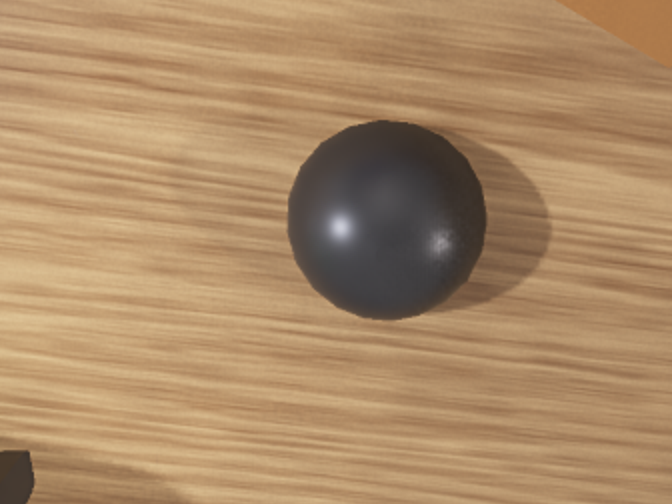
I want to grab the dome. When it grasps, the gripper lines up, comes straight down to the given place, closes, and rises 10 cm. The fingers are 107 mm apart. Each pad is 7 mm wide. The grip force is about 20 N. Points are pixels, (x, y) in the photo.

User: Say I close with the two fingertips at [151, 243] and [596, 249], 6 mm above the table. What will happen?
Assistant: It's held firmly, and lifts cleanly.
